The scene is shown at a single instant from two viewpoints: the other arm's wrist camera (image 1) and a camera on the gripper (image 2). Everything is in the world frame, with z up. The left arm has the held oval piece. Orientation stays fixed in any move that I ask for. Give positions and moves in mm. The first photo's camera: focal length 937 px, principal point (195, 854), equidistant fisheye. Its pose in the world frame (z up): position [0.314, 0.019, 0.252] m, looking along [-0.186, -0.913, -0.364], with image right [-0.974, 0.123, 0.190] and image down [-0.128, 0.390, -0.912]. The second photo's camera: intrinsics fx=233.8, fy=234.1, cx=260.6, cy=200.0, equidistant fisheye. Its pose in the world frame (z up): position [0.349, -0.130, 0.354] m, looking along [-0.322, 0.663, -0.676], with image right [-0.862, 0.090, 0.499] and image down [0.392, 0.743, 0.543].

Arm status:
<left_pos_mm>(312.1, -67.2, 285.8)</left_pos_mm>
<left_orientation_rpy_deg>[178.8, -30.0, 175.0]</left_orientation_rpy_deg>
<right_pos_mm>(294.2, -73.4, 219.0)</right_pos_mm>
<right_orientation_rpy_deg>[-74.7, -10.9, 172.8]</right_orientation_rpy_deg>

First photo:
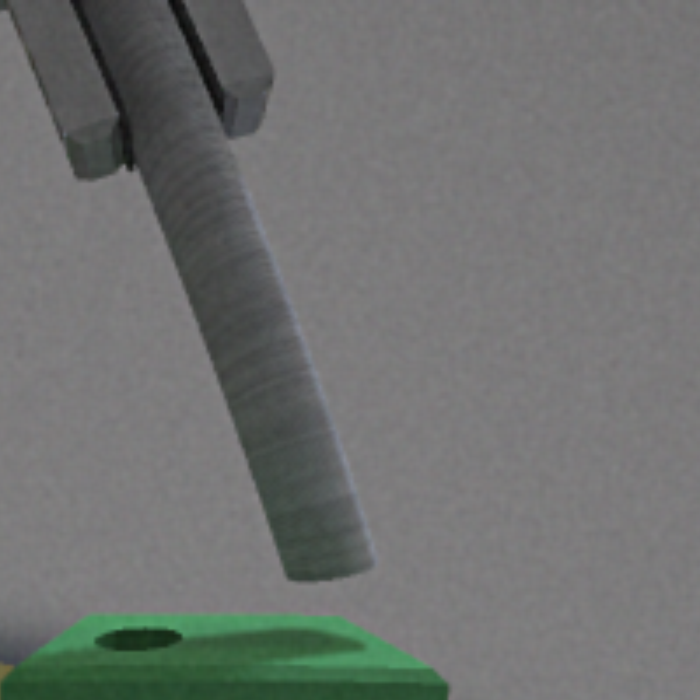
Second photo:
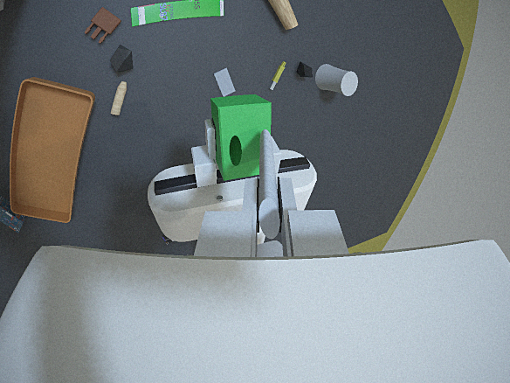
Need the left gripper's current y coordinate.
-67.2 mm

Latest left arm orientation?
[178.8, -30.0, 175.0]
